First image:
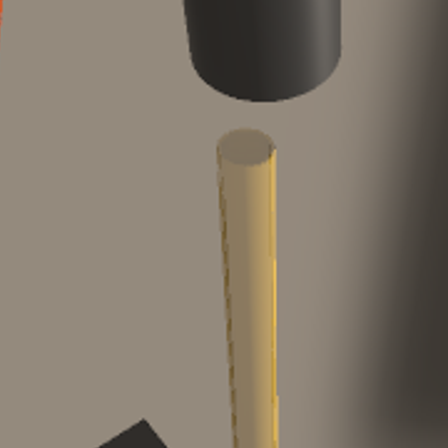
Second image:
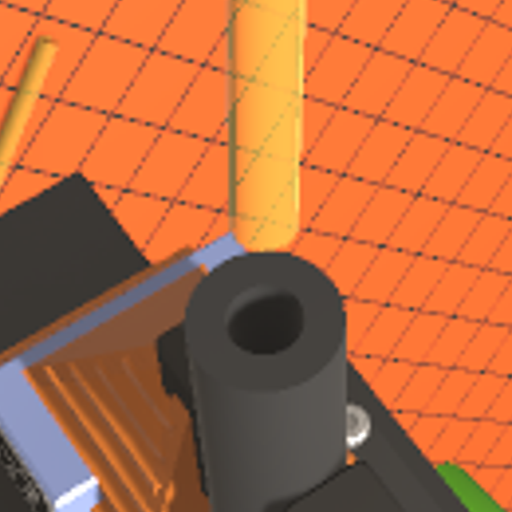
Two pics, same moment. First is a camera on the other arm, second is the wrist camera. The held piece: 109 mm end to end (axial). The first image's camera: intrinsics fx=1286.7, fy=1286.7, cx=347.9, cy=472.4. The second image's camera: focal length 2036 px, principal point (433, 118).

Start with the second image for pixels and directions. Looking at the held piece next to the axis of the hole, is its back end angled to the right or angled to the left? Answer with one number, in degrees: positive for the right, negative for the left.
3
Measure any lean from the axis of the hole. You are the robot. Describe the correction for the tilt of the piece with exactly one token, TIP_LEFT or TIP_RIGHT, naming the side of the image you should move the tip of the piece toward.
TIP_RIGHT
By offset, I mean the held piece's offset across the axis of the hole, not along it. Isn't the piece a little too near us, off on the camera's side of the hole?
No
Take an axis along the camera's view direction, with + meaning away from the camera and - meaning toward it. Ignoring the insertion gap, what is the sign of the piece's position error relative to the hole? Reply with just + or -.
+
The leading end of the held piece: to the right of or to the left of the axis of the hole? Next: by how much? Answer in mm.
right, 0.4 mm
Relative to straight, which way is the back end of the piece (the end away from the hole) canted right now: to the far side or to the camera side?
Far side
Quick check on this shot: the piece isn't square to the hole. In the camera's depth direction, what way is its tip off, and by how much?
Toward the camera, 4°
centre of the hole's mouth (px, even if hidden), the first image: (265, 48)
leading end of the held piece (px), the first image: (245, 147)
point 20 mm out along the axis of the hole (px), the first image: (277, 211)
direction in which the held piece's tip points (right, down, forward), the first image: [0.04, -0.58, -0.82]
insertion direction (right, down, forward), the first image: [0.00, -0.51, -0.86]
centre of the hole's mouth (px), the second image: (265, 319)
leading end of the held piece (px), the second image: (263, 223)
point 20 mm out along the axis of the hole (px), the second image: (253, 180)
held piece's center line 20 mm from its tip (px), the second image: (265, 46)
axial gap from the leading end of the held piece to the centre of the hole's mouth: 9.6 mm
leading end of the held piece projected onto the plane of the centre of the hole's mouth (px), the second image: (268, 287)
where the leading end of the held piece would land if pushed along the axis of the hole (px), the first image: (237, 63)
